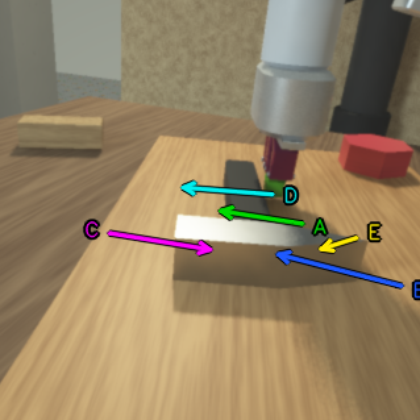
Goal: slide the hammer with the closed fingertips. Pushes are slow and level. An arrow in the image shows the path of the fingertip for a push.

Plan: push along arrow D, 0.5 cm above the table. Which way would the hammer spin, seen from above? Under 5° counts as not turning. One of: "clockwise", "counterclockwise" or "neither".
counterclockwise
